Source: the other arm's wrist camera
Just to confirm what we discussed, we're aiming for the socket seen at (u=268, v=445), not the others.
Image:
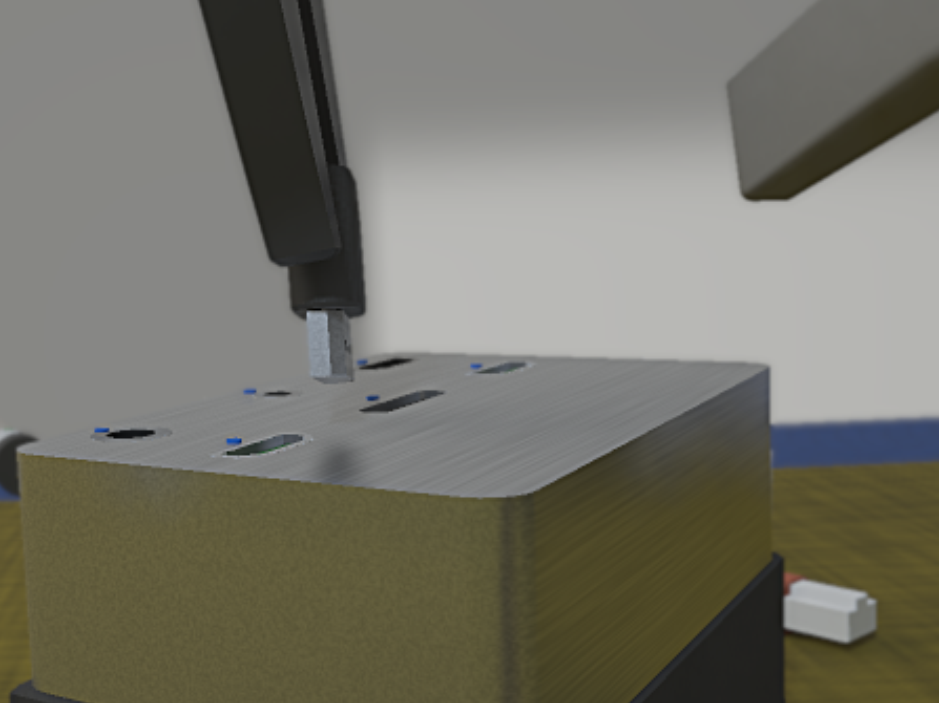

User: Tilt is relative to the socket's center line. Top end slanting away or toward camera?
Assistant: away

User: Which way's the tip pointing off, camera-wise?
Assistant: Toward the camera.

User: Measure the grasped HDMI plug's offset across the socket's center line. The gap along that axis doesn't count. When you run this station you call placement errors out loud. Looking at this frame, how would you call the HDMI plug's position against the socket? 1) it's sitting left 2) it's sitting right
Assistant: 2

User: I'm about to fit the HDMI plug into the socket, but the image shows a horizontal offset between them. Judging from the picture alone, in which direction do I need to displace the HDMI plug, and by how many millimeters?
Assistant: Left, 8.8 mm.

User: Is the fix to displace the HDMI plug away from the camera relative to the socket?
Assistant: No

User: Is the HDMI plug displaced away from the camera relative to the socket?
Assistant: Yes

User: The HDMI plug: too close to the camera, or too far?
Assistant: Too far
